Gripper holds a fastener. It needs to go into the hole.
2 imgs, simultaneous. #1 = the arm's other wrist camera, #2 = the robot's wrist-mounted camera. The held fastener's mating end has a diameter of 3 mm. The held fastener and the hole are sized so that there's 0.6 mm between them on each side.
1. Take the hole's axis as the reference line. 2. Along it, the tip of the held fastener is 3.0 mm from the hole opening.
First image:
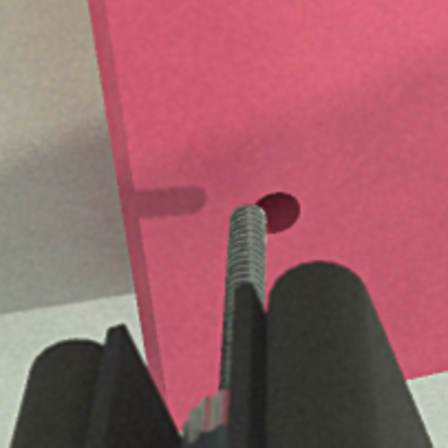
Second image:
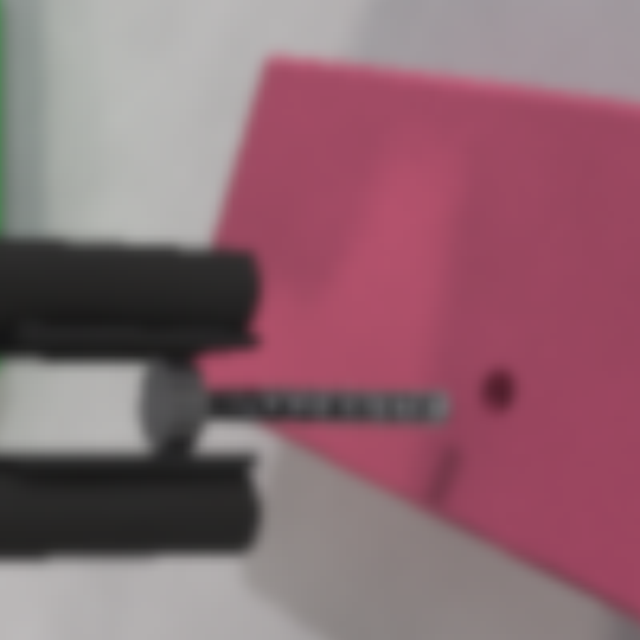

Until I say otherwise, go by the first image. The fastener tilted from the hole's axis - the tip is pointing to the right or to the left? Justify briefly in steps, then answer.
Tip at [247, 218]
10 mm back along its center line: [244, 300]
If it were straight, that would be at [271, 309]
The difference has a component of 23.6 px to the left
At about 13.98 px/mm, that's 23.6 / 13.98 = 1.7 mm
Its back end leans asin(1.7 / 10) = 10° that way, so its tip points to the right
Answer: right

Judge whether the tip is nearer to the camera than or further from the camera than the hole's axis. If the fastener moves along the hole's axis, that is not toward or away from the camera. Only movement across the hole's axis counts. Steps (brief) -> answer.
The first image: tip at [247, 218], hole at [275, 213]
The second image: tip at [442, 408], hole at [497, 392]
Let g be the gap along the axis, d the offset away from the first image's camera, and s the offset to the right in the first image
s ≈ -2.3 mm
In the first image it looks -0.2 mm out along the axis: 0.66 g + 0.75 d + 0.01 s = -0.2
In the second image it looks 4.1 mm out along the axis: 0.73 g - 0.68 d + 0.03 s = 4.1
Solving: g = 3.0 mm, d = -2.9 mm
Answer: nearer

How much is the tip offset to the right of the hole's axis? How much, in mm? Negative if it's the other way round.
-2.3

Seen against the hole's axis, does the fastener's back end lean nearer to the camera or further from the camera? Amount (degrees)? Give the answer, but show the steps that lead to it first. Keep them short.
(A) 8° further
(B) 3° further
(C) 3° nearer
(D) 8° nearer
Tip at [247, 218]
10 mm back along its center line: [244, 300]
If it were straight, that would be at [271, 309]
The difference has a component of 14.2 px nearer to the camera
At about 10.41 px/mm, that's 14.2 / 10.41 = 1.4 mm
Its back end leans asin(1.4 / 10) = 8° that way, so its tip points further from the camera
Answer: D
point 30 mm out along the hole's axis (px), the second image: [194, 320]
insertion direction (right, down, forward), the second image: [0.79, 0.15, 0.59]
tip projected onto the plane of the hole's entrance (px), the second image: [469, 414]
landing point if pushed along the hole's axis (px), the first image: [241, 194]
